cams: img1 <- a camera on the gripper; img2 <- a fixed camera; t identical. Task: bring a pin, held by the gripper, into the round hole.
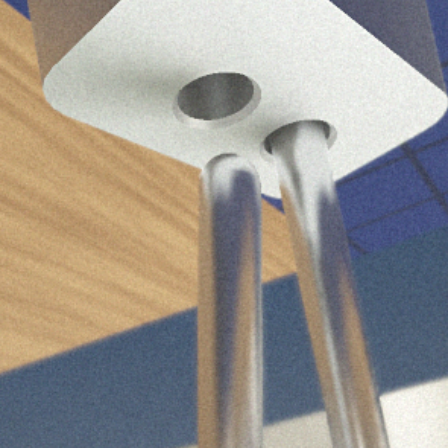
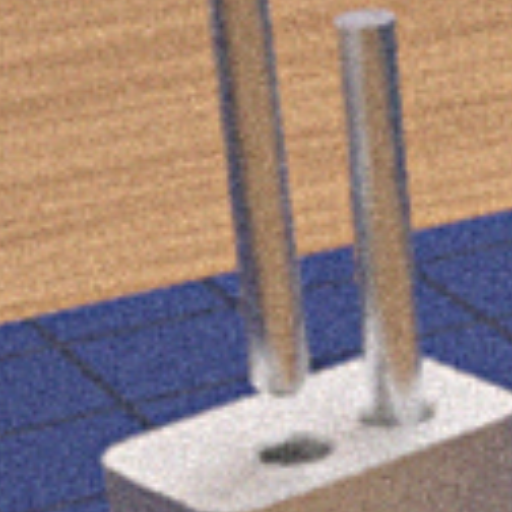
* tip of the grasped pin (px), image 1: (229, 157)
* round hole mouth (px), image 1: (217, 102)
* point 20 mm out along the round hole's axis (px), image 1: (250, 270)
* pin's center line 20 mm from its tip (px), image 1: (230, 333)
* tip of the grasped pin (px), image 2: (282, 393)
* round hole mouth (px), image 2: (294, 449)
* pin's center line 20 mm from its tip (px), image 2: (265, 245)
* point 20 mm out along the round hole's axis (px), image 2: (278, 290)
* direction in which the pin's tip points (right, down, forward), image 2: [0.07, 0.81, 0.58]
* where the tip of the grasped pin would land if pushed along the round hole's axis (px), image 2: (287, 448)
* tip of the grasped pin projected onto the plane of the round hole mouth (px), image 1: (217, 98)
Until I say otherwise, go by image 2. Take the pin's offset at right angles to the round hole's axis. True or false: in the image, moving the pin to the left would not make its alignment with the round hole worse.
False
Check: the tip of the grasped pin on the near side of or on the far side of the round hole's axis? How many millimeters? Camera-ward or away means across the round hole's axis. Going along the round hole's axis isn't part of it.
0.2 mm to the far side
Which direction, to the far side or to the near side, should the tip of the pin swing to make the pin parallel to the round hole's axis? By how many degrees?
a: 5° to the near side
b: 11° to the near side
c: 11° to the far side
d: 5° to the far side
b
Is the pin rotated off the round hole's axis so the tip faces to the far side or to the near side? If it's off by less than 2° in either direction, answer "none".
far side
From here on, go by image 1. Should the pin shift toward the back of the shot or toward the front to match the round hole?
Toward the back
